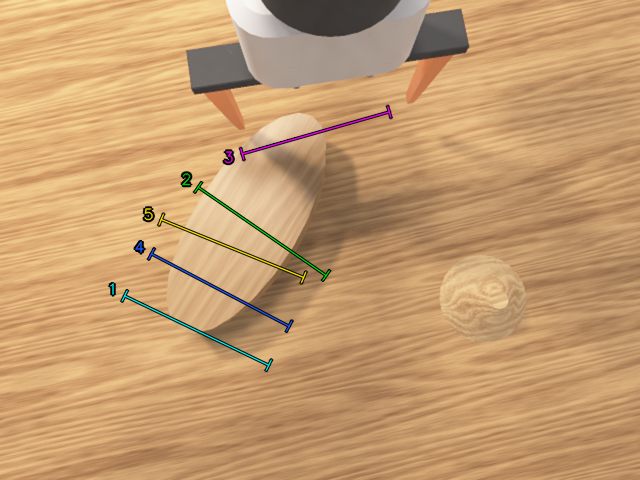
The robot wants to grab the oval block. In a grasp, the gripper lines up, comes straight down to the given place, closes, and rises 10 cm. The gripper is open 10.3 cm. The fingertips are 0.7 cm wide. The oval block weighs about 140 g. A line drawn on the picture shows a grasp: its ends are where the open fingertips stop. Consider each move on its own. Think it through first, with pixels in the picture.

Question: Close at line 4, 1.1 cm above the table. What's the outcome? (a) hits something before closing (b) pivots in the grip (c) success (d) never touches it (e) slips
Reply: Open fingertips: [151, 253] and [289, 326]
Way in: clear.
The fingers overlap it by 1.9 cm from their tips.
Width at the pads: 5.2 cm
Once gripped, the pads press on it about 20° from head-on.
Weight: about 140 g
Center of mass: [252, 223], 4.8 cm horizontally from the middle of where it's gripped
The pads can hold that.
Answer: c

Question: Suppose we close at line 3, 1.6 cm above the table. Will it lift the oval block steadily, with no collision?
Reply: Open fingertips: [242, 153] and [389, 111]
Way in: a finger hits the oval block at [239, 150].
Answer: No

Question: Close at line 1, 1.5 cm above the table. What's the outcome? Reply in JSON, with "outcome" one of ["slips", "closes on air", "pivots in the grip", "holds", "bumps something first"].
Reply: Open fingertips: [124, 295] and [268, 365]
Way in: clear.
The fingers overlap it by 1.4 cm from their tips.
They meet a corner or a slope.
That's too steep for friction to hold.
Answer: {"outcome": "slips"}
